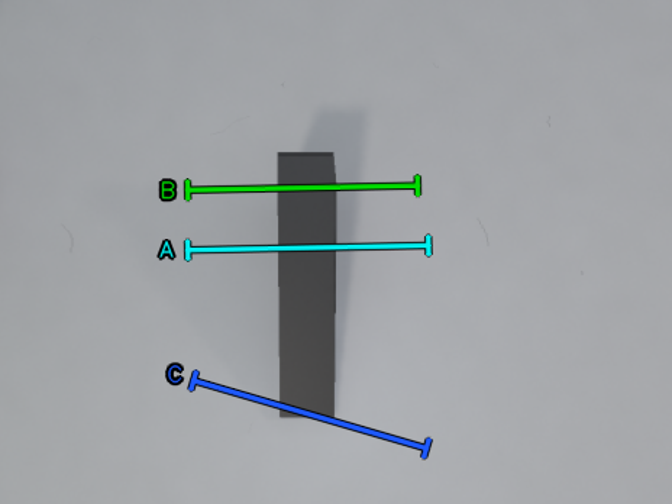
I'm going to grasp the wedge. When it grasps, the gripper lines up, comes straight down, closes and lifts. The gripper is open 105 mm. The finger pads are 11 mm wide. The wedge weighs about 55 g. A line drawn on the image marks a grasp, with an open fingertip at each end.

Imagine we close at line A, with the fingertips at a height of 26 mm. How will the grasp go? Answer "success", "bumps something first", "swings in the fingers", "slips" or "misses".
success
